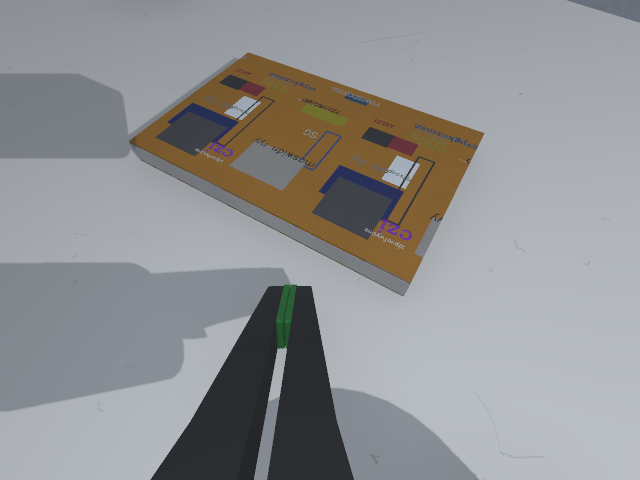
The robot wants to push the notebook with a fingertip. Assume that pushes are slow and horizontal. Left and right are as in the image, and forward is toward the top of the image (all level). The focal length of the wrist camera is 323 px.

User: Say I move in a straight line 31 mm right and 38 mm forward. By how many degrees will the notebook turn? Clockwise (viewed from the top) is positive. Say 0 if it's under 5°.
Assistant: -17

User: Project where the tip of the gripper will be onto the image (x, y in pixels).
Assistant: (373, 207)

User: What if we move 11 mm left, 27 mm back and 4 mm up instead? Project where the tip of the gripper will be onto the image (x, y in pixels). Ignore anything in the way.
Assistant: (247, 378)
